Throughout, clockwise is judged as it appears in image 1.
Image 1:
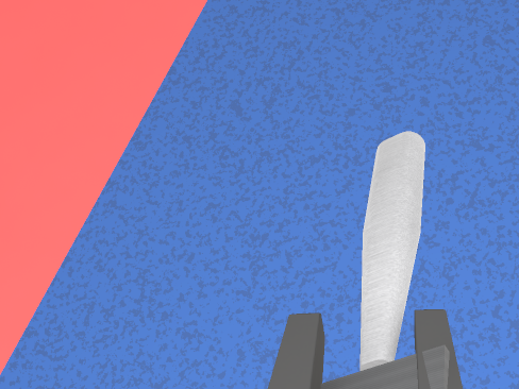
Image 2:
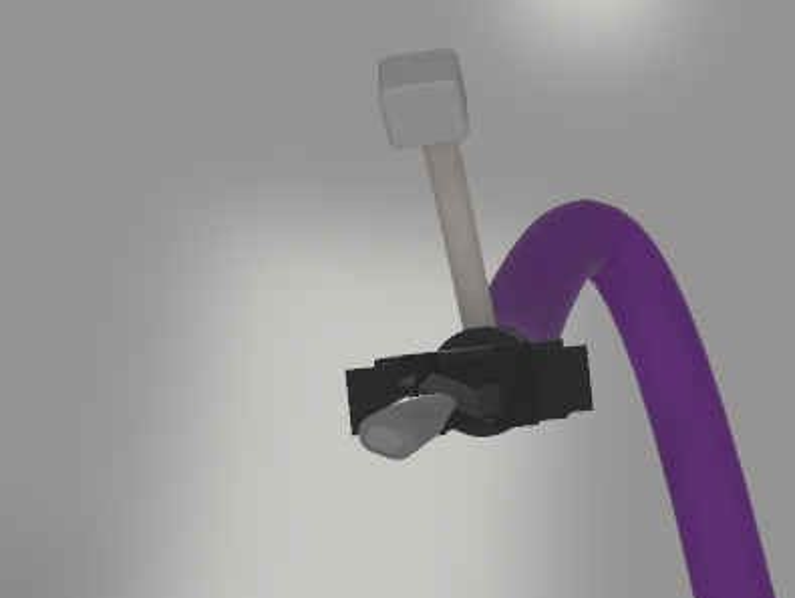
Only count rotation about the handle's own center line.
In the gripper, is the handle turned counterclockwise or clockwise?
counterclockwise
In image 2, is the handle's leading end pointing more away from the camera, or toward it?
toward
